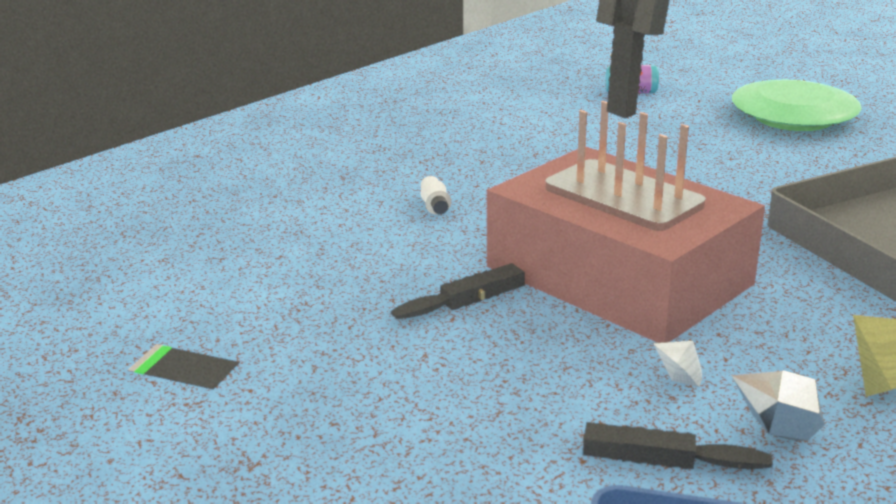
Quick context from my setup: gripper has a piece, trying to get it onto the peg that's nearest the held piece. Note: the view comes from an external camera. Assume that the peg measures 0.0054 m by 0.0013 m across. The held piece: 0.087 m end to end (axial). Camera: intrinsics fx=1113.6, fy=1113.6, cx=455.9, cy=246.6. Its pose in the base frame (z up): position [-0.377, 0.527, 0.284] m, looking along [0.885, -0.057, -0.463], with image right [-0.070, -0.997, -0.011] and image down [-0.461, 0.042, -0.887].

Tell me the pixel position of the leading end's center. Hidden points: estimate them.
(621, 113)

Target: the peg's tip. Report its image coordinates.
(622, 122)

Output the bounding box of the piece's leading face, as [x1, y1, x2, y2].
[605, 107, 636, 119]

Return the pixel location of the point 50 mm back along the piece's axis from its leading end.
(629, 27)

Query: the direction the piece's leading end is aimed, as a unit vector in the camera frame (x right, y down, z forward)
[-0.02, 0.87, 0.49]

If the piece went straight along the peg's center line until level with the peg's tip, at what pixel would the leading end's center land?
(620, 118)

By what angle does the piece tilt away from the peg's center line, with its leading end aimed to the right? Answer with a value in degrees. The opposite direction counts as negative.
-2

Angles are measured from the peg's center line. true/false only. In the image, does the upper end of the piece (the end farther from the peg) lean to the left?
false

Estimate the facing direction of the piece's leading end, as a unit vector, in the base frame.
[0.04, 0.03, -1.00]

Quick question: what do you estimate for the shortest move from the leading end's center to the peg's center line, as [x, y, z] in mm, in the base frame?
[-6.3, 0.4, 0.0]

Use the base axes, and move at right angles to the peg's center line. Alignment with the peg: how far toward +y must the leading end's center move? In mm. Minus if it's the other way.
+0.4

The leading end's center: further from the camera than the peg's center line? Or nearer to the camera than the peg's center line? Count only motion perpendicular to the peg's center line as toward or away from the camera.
further

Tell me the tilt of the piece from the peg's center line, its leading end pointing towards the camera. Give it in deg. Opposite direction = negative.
-2

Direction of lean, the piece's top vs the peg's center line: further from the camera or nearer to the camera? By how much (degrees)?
nearer, 2°

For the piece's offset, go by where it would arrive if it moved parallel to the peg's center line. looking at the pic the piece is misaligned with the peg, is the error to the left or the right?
to the left

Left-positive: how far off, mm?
1.0 mm

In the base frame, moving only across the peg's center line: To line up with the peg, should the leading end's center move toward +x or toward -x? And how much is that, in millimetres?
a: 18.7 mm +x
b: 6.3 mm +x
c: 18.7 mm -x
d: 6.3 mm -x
d

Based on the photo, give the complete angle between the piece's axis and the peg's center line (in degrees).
3°
